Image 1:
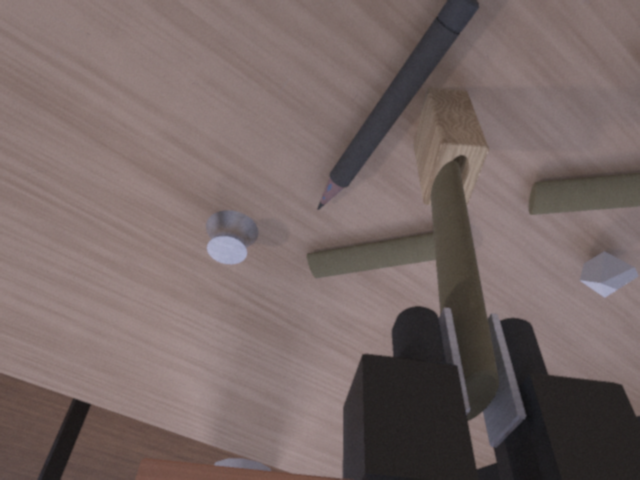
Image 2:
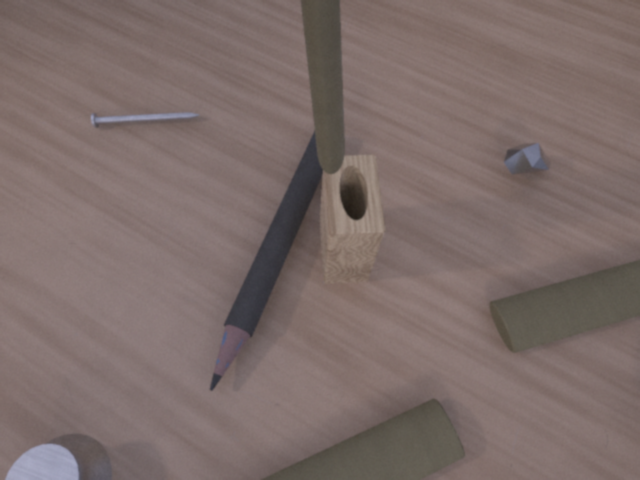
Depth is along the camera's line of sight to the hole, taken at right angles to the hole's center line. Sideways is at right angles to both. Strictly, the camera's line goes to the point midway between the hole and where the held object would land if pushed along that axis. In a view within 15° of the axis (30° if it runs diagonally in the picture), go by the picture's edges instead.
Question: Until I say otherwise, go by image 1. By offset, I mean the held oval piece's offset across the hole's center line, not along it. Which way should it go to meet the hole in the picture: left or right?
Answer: Right
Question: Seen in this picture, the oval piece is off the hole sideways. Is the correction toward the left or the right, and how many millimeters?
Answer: Toward the right, 4 mm
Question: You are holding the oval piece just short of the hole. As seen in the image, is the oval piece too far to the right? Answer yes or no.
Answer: No
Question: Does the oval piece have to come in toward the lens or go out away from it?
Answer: out
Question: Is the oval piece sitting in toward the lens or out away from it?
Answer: in
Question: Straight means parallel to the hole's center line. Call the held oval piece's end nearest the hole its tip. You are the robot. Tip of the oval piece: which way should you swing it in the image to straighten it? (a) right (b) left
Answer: b
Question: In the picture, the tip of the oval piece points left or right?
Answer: right
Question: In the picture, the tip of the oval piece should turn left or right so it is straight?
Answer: left
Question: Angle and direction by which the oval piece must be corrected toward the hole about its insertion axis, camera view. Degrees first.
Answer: 3° counterclockwise
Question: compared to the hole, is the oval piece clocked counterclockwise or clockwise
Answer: clockwise
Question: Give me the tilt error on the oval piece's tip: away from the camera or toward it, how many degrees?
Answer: Away from the camera, 7°
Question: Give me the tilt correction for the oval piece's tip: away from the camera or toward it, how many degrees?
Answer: Toward the camera, 7°
